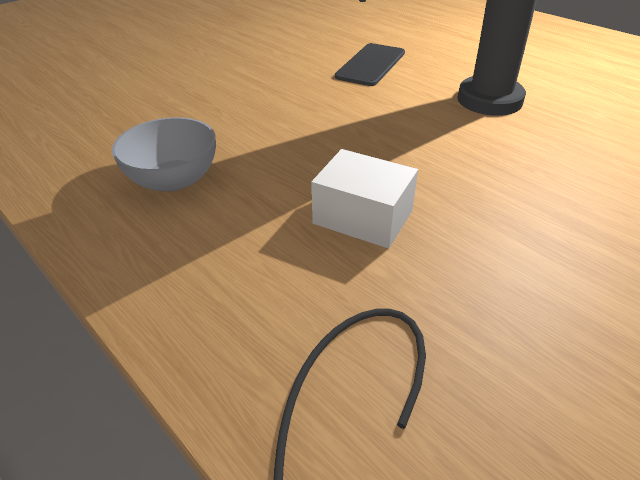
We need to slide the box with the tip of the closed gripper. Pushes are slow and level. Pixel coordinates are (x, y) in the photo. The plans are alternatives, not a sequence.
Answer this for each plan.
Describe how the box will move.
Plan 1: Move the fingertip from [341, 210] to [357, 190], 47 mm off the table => It slides along with almost no turn.
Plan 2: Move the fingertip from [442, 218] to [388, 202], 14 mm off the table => It slides, and turns counterclockwise by about 20° (seen from above).
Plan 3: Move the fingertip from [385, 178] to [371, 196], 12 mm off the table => It slides along with almost no turn.
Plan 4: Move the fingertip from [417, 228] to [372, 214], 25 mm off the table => It slides, and turns clockwise by about 15° (seen from above).
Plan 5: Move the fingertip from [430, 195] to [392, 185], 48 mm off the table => It slides along with almost no turn.
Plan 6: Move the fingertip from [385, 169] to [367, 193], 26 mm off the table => It slides along with almost no turn.
